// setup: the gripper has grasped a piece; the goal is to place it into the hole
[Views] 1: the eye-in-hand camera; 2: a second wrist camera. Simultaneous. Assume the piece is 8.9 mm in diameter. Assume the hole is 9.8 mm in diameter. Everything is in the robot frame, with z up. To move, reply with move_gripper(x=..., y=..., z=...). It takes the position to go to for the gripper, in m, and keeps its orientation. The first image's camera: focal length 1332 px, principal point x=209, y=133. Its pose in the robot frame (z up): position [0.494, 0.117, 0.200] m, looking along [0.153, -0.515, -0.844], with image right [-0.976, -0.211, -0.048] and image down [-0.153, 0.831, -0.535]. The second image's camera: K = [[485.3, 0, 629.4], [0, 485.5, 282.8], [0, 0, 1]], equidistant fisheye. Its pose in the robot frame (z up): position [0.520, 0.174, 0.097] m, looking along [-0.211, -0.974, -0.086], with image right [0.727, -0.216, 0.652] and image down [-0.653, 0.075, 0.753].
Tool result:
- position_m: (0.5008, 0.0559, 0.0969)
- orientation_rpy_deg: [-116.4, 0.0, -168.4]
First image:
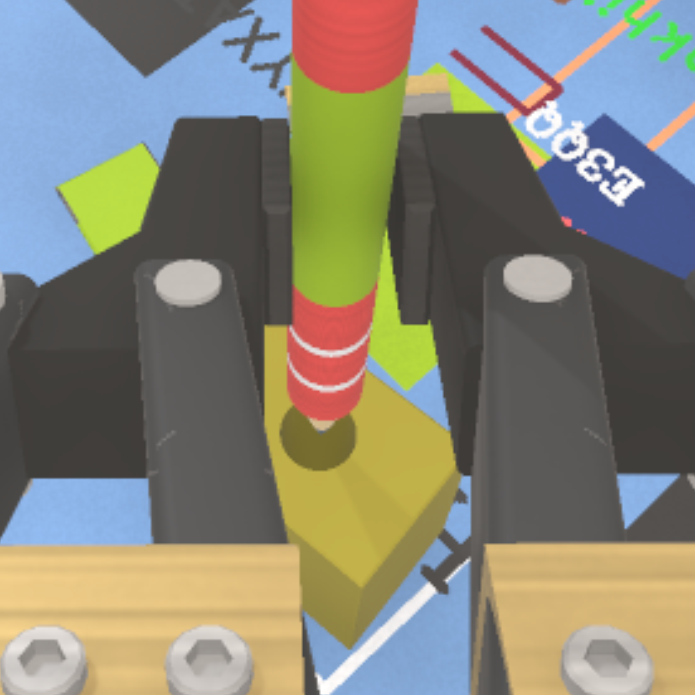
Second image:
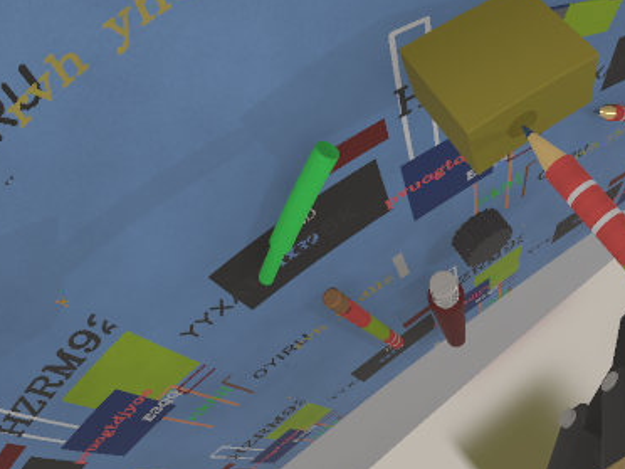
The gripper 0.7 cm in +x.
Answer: move_gripper(x=0.5078, y=0.0559, z=0.0969)
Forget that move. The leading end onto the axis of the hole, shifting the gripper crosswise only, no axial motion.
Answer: move_gripper(x=0.5011, y=0.0562, z=0.0969)
